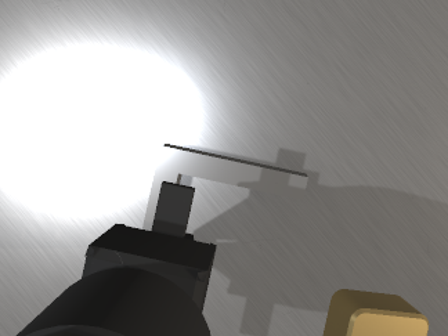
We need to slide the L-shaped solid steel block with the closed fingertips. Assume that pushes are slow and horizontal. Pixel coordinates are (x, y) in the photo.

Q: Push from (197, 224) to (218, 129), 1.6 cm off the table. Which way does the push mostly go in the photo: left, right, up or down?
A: up

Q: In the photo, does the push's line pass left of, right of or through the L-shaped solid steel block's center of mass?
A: Through it

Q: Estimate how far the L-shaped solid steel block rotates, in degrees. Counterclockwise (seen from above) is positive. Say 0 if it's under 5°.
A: 0
